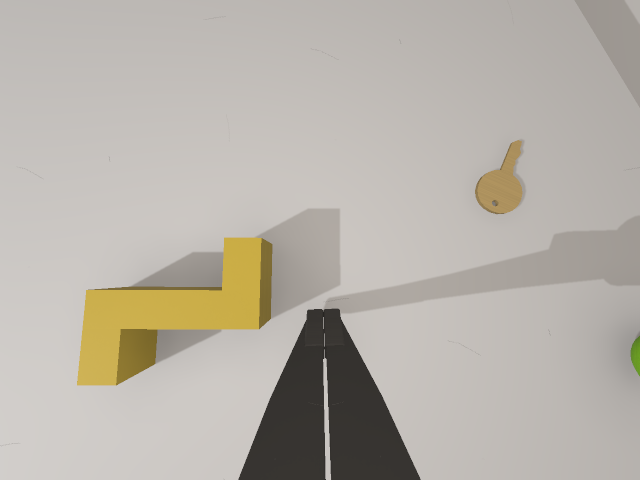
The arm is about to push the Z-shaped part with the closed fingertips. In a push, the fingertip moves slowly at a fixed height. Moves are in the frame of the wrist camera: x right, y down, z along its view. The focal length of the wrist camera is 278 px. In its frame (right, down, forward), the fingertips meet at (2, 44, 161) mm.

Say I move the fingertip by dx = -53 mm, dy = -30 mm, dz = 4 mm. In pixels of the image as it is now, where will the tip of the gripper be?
(234, 262)

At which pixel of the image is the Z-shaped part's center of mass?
(187, 305)

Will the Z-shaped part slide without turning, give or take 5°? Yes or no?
No
